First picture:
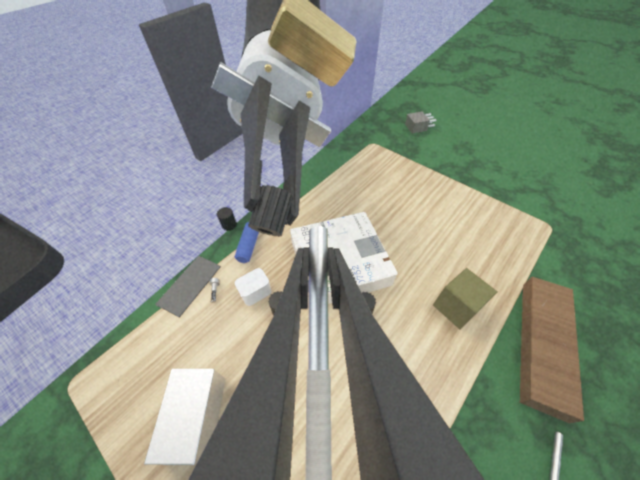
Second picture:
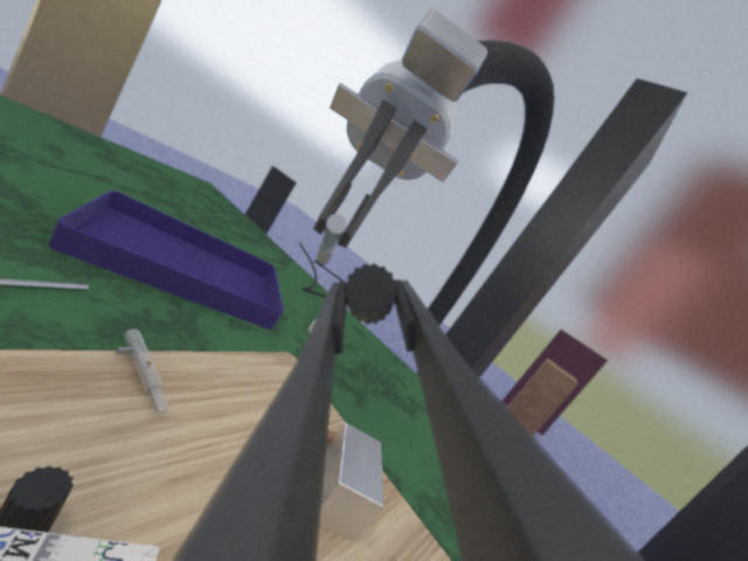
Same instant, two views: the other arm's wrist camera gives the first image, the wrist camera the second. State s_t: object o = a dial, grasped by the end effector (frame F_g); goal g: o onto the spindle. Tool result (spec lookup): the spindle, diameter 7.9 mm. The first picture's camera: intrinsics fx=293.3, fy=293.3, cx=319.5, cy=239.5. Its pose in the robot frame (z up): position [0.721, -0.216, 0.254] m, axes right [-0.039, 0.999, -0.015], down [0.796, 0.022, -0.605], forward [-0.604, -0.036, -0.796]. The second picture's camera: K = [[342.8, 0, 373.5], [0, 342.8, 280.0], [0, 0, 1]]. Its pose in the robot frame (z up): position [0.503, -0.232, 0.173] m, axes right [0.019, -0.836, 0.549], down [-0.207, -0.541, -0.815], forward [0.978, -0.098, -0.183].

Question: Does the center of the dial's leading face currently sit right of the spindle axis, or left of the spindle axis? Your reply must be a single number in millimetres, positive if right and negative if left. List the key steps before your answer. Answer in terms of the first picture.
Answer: Leading end at (265, 231), spindle at (318, 229)
Gap along the axis ≈ 6.6 mm
Pushed straight on, it lands at (264, 243)
Its miss has a component of 53.4 px left
Scale that way ≈ 2.19 px/mm
Offset = 53.4 / 2.19 = 24.4 mm
Answer: -24.4
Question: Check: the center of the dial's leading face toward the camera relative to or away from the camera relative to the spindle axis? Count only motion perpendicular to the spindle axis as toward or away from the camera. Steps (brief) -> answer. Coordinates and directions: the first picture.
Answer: The first picture: leading end at (265, 231), spindle at (318, 229)
The second picture: leading end at (370, 302), spindle at (336, 223)
Let g be the gap along the axis, d the offset away from the first picture's camera, and s the offset to the right in the first picture
s ≈ -24.4 mm
In the first picture it looks -0.7 mm out along the axis: 0.94 g - 0.33 d - 0.03 s = -0.7
In the second picture it looks -22.6 mm out along the axis: 0.25 g - 0.97 d + 0.06 s = -22.6
Solving: g = 6.7 mm, d = 23.5 mm
Answer: Away
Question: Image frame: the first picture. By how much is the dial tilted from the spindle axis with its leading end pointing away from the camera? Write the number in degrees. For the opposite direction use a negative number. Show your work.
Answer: Leading end at (265, 231)
20 mm back along its center line: (276, 194)
If it were straight, that would be at (267, 194)
The difference has a component of 1.9 px toward the camera
At about 0.86 px/mm, that's 1.9 / 0.86 = 2.2 mm
Its back end leans asin(2.2 / 20) = 6° that way, so its leading end points away from the camera
Answer: 6
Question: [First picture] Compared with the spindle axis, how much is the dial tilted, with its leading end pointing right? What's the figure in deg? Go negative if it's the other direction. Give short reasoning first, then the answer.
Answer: Leading end at (265, 231)
20 mm back along its center line: (276, 194)
If it were straight, that would be at (267, 194)
The difference has a component of 9.4 px right
At about 1.96 px/mm, that's 9.4 / 1.96 = 4.8 mm
Its back end leans asin(4.8 / 20) = 14° that way, so its leading end points left
Answer: -14
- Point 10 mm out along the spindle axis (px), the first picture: (318, 208)
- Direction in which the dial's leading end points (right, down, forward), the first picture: [-0.25, 0.95, -0.20]
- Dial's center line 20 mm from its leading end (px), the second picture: (371, 289)
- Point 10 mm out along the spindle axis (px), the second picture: (339, 217)
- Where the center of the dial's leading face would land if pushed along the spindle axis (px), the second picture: (367, 302)
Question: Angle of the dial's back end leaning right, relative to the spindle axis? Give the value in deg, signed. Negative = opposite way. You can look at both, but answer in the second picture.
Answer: -10
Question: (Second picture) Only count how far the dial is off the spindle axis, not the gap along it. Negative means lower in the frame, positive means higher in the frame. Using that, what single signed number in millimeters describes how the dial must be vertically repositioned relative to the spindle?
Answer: +31.5 mm
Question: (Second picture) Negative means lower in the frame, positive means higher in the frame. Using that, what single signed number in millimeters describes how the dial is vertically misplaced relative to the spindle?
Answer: -31.5 mm
